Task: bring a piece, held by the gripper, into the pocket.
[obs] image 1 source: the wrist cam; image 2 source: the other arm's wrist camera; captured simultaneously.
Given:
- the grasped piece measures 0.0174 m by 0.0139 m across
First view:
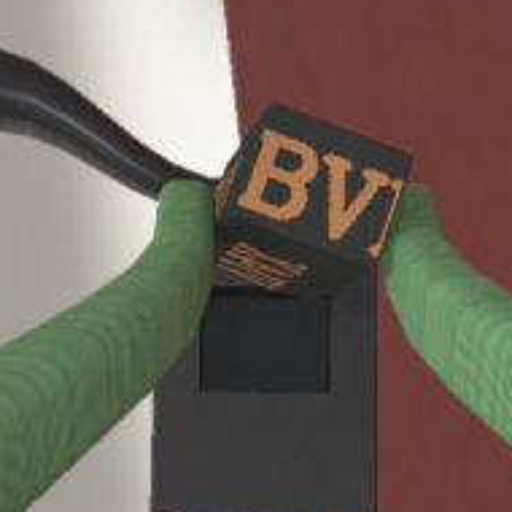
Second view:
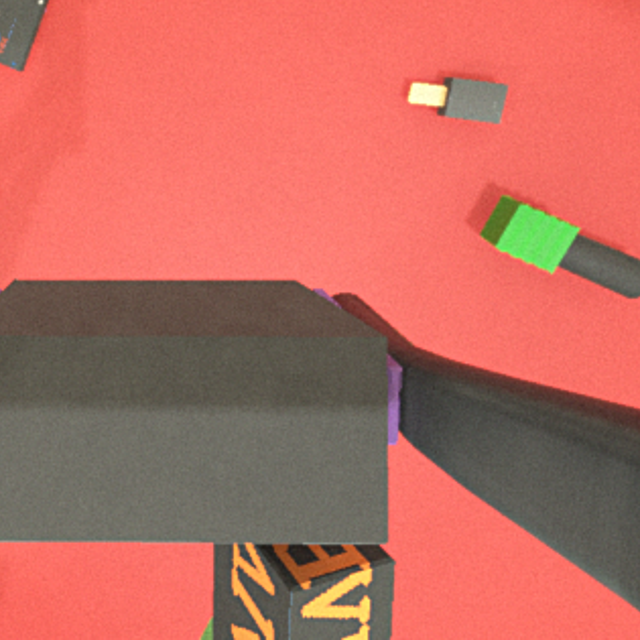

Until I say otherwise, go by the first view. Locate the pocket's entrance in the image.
(265, 339)
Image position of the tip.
(267, 233)
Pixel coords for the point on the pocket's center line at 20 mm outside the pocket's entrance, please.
(267, 327)
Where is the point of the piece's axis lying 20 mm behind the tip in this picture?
(292, 212)
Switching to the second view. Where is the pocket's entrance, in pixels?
(185, 467)
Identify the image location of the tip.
(298, 519)
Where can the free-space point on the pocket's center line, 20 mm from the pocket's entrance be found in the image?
(185, 631)
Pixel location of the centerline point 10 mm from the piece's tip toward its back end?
(295, 593)
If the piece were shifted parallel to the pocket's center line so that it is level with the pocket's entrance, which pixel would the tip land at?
(297, 467)
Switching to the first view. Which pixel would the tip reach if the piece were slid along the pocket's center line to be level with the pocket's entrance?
(267, 239)
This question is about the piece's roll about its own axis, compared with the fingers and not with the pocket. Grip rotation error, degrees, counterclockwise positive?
-19°
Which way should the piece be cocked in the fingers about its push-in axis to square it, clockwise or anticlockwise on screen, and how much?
anticlockwise, 19°
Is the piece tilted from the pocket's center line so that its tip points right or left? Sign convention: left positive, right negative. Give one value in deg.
8
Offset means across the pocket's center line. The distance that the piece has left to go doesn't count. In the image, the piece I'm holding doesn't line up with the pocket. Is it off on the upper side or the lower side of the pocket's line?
upper
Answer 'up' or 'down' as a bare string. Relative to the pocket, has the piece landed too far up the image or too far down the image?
up
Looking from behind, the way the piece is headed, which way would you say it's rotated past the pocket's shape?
Clockwise.
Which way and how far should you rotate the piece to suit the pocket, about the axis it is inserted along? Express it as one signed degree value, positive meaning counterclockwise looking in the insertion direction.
+19°
